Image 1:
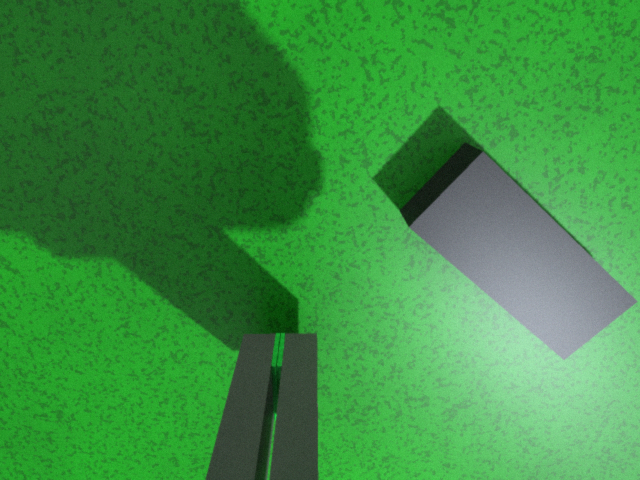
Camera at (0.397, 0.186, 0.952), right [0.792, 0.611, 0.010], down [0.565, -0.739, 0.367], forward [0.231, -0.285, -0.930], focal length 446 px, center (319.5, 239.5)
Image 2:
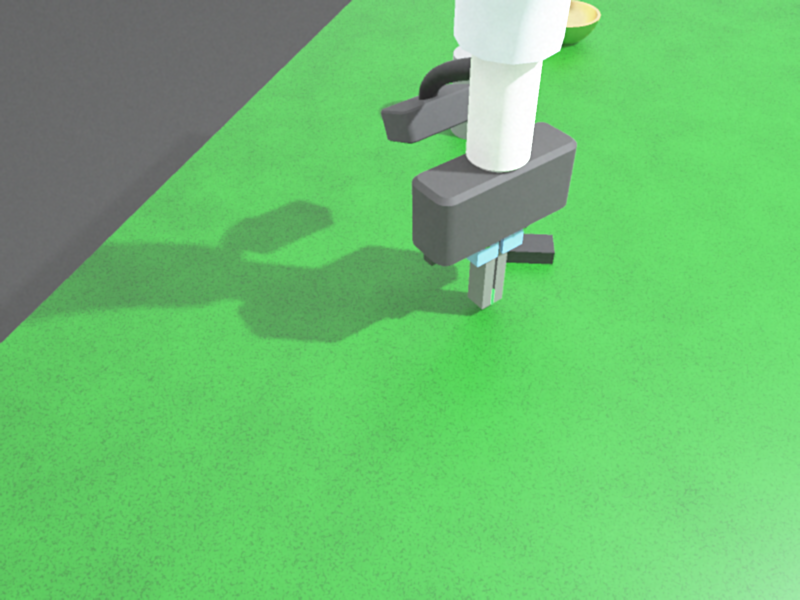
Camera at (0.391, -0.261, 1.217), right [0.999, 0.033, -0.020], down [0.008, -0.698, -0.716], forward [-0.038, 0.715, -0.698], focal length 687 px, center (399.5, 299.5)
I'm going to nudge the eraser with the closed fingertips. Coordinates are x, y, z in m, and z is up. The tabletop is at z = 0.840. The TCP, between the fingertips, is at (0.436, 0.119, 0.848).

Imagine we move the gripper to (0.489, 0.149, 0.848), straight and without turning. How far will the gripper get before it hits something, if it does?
All the way

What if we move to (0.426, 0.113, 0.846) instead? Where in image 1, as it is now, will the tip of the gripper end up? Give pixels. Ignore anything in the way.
(238, 350)
